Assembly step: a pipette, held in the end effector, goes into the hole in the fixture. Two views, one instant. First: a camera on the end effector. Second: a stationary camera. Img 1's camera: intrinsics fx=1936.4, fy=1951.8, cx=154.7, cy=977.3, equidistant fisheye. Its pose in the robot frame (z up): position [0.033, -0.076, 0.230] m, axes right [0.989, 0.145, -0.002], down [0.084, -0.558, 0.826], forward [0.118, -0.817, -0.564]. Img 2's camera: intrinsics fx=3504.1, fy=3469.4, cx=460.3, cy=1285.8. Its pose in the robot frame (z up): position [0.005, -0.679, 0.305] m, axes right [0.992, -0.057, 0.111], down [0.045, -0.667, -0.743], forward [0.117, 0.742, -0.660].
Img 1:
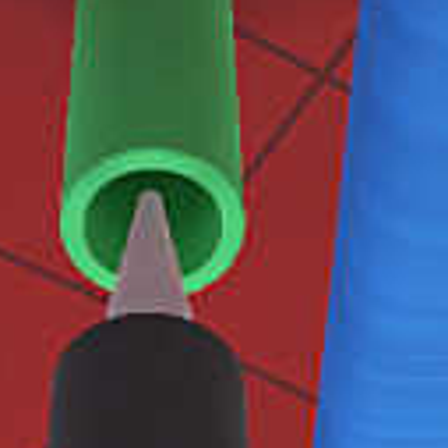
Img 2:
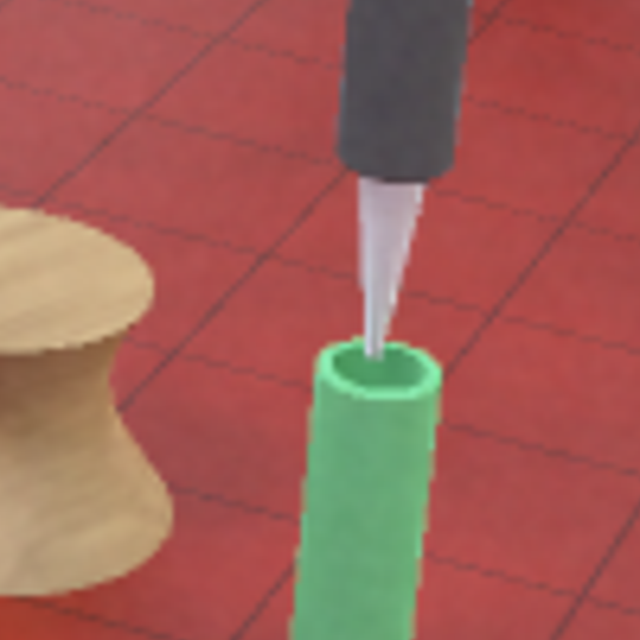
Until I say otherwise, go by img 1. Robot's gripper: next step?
Shift the pipette 4 mm to the far side. Then push it straight in.
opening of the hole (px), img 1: (152, 227)
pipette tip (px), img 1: (149, 199)
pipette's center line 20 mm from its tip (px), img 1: (149, 311)
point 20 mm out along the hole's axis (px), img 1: (151, 340)
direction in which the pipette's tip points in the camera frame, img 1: [0.00, -0.83, 0.56]
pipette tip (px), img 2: (373, 355)
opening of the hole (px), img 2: (379, 367)
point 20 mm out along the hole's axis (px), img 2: (392, 244)
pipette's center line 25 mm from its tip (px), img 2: (389, 201)
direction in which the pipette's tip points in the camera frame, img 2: [-0.11, 0.74, 0.66]
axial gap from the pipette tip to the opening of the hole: 0 mm
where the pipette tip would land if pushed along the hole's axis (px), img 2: (373, 356)
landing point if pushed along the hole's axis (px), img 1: (149, 198)
